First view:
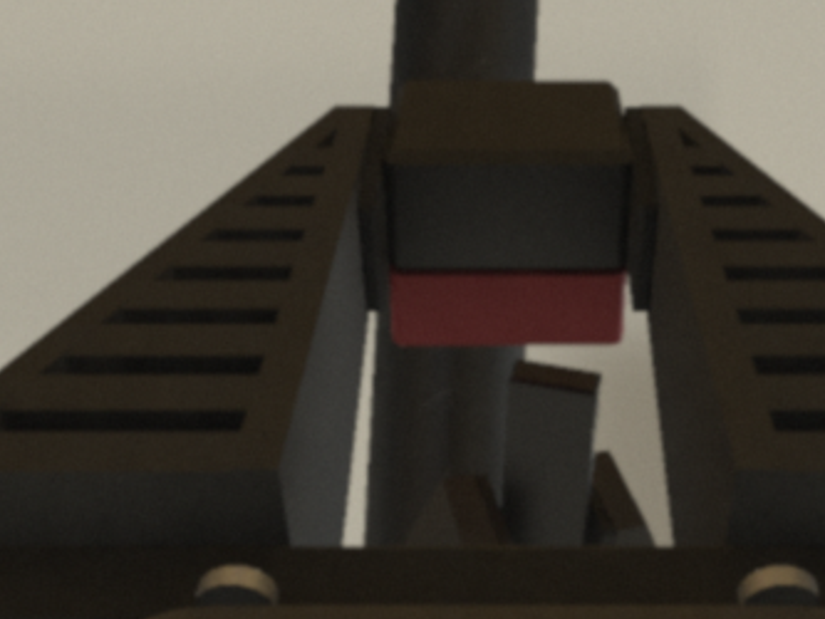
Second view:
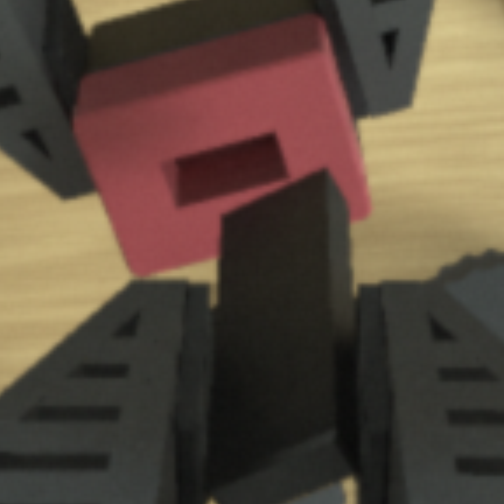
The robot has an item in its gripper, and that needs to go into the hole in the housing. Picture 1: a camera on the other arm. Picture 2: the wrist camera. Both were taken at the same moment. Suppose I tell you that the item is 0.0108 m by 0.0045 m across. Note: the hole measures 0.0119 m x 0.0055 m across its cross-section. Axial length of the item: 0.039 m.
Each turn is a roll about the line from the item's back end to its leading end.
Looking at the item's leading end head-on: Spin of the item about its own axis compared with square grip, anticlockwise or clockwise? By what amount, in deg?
Clockwise, 29°
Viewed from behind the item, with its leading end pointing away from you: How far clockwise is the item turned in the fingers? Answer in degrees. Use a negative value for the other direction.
-29
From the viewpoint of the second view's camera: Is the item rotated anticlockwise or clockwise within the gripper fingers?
Anticlockwise
